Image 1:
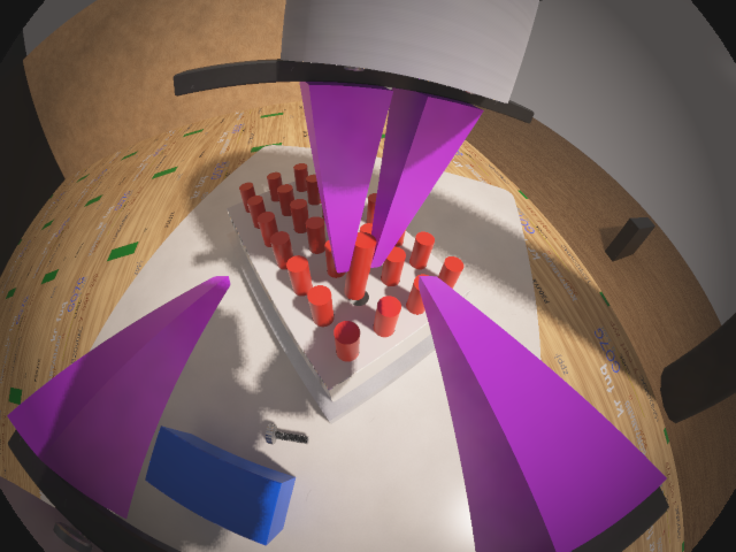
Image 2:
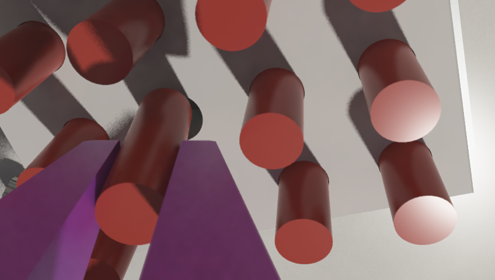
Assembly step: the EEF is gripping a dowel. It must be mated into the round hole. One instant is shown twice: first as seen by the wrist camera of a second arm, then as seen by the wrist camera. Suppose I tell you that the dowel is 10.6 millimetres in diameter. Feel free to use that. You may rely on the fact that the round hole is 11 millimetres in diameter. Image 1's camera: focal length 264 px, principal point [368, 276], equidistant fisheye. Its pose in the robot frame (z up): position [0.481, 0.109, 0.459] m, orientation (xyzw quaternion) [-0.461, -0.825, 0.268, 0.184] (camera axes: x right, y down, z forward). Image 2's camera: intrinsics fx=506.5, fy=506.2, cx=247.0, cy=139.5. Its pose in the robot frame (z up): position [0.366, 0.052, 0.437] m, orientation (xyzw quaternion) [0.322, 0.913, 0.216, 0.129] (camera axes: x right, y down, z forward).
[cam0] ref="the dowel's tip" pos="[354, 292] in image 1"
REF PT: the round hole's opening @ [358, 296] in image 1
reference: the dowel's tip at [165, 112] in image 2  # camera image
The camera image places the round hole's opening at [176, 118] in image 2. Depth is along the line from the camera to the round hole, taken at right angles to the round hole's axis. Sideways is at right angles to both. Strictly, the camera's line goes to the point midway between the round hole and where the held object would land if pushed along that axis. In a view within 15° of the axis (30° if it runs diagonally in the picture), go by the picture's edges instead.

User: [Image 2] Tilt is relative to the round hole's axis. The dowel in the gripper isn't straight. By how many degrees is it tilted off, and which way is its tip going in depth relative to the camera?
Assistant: 4.8°, tip away from the camera

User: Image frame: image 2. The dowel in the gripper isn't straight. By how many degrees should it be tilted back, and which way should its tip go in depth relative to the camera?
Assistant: 4.8°, tip toward the camera
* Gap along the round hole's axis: 2 mm

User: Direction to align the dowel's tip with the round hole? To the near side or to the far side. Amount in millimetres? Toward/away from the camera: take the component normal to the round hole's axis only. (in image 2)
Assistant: Far side, 1 mm

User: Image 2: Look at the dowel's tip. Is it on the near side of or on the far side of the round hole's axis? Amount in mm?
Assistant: Near side, 1 mm

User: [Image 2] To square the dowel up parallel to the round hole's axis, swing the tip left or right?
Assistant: Right

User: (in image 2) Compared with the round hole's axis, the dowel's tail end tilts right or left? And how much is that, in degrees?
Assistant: Right, 4.8 degrees
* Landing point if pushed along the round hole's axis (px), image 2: [168, 108]
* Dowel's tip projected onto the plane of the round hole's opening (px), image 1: [354, 294]
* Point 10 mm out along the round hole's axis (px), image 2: [165, 141]
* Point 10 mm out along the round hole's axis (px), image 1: [359, 285]

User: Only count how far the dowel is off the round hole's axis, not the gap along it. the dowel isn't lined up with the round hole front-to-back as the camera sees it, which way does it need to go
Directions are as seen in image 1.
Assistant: forward, toward the camera

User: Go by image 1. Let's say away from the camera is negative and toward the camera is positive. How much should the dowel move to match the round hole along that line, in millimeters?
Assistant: +2 mm
